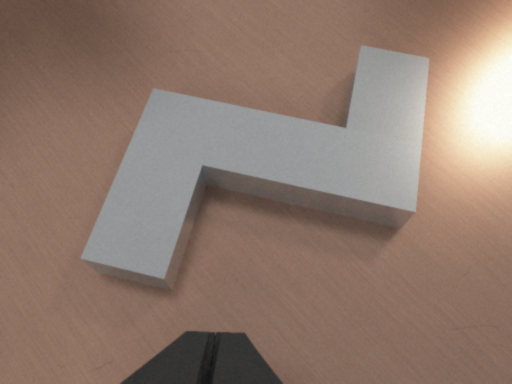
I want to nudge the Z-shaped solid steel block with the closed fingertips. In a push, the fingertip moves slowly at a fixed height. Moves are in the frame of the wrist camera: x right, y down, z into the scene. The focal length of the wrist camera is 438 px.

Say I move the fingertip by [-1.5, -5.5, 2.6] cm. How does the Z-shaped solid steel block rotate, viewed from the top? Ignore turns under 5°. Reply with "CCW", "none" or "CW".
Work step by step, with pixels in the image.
The push goes from [215, 355] to [180, 175].
In the image, it goes mostly up.
The center of mass is at [274, 157]. Projected to the push's height, it's at [275, 152].
The push's line passes left of the center of mass.
Pushing up, left of the center of mass, turns it clockwise.
Answer: CW
